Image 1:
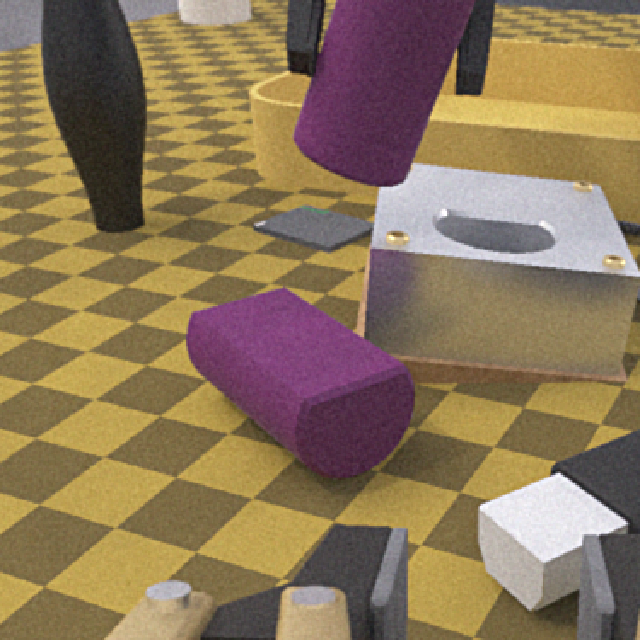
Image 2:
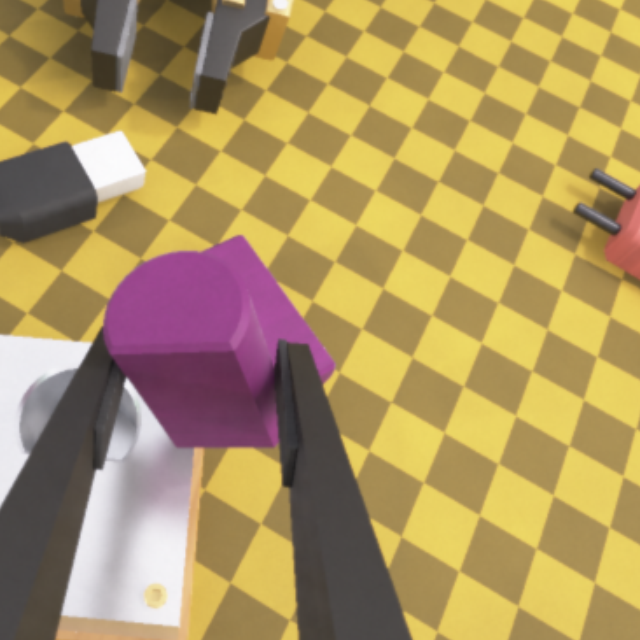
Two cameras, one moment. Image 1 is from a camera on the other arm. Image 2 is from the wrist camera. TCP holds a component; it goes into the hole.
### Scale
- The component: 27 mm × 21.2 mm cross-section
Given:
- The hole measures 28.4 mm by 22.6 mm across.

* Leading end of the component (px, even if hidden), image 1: [348, 161]
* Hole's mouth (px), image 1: [496, 228]
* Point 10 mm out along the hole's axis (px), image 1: [502, 187]
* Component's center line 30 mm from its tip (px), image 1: [394, 32]
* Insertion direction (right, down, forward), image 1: [-0.13, 0.86, 0.50]
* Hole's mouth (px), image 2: [78, 420]
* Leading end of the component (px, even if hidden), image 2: [228, 417]
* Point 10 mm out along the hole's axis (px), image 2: [74, 404]
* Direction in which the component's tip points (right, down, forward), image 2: [0.23, 0.51, 0.83]
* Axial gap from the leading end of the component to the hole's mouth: 11.7 mm
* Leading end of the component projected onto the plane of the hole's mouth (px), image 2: [224, 435]
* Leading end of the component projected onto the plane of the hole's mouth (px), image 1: [345, 210]
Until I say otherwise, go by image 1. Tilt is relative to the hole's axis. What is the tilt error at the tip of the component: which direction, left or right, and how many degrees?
Left, 15°
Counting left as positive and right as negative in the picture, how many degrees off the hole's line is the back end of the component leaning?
-15°
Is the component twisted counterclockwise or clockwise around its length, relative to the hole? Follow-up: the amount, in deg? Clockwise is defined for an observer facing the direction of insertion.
0 deg
